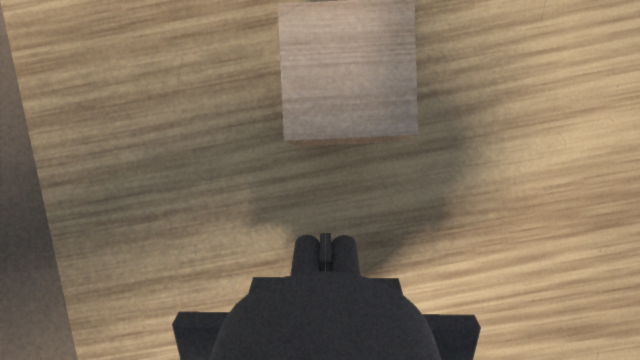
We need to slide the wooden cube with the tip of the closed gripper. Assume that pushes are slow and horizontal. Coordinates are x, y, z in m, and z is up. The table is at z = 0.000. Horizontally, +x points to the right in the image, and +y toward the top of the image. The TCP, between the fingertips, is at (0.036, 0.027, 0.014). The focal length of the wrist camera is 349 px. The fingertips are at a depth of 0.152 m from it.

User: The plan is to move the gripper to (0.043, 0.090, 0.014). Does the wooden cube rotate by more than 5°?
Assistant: No

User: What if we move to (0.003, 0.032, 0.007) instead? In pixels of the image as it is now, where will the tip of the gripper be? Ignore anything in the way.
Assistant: (253, 235)

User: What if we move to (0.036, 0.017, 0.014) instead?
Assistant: (325, 273)
